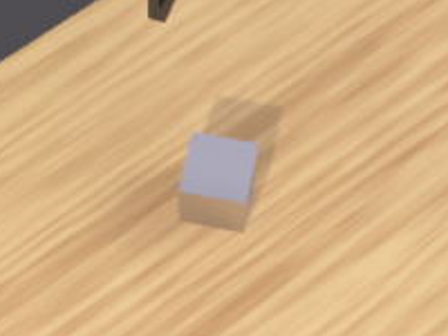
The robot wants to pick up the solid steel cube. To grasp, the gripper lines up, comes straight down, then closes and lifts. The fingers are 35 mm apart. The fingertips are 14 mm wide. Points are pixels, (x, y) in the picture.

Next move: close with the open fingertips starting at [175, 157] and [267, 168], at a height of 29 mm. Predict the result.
The fingers miss it, and close on air.
